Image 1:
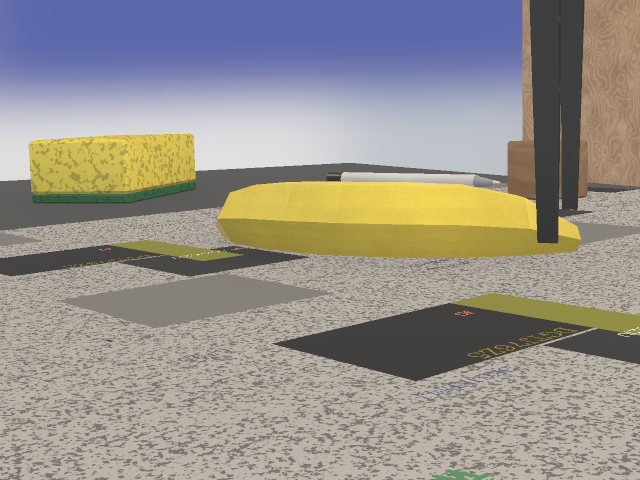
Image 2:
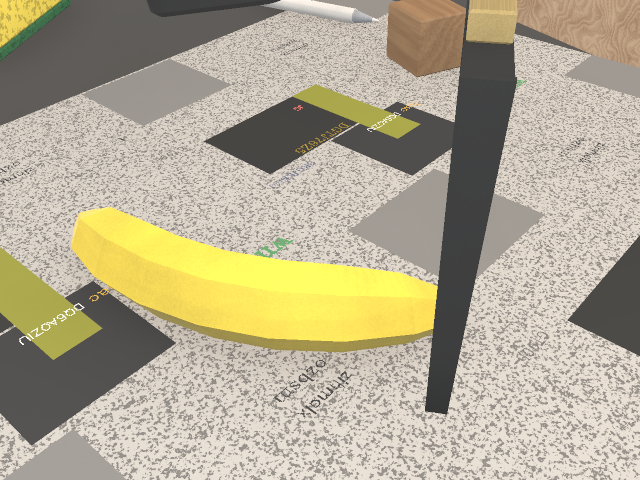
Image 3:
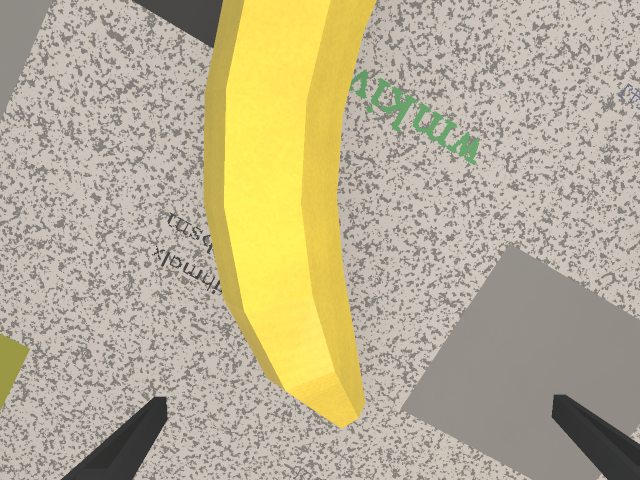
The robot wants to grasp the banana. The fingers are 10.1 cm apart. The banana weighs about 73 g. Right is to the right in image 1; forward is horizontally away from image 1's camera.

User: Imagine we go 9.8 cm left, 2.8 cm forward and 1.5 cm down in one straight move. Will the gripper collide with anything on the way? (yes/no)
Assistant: yes
